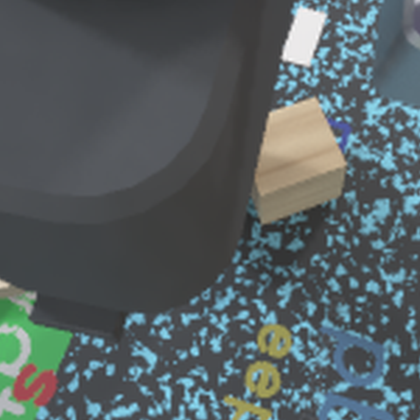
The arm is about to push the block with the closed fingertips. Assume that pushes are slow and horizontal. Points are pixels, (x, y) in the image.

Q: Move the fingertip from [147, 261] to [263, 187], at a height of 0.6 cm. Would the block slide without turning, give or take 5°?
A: Yes
